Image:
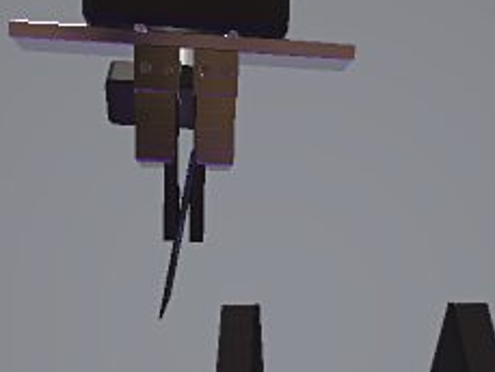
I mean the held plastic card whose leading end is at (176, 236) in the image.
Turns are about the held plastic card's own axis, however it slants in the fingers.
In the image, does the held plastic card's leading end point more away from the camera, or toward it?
toward
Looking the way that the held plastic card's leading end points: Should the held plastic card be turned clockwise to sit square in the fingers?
yes
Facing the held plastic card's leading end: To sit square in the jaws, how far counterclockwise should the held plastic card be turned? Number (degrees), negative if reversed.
10
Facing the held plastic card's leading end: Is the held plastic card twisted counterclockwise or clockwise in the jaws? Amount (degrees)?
10 degrees clockwise
